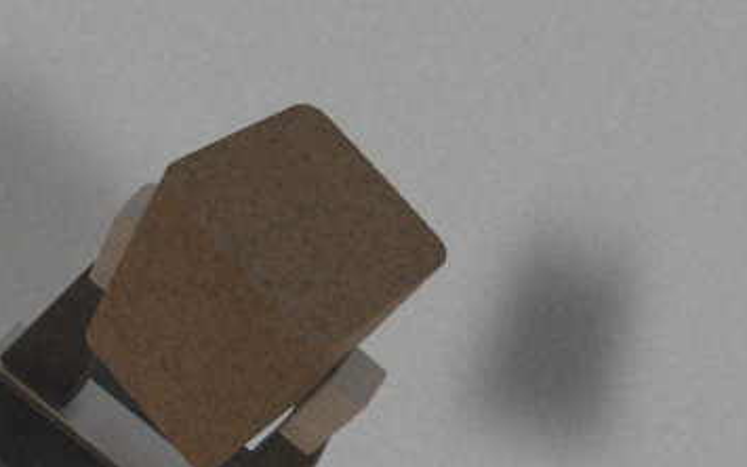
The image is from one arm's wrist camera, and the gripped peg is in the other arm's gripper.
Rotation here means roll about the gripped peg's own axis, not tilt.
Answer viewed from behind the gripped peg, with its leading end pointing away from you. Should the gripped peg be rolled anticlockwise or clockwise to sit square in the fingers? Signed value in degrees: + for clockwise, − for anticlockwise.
12.2
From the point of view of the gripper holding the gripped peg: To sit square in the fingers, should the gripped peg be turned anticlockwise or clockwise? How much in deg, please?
clockwise, 12.2°
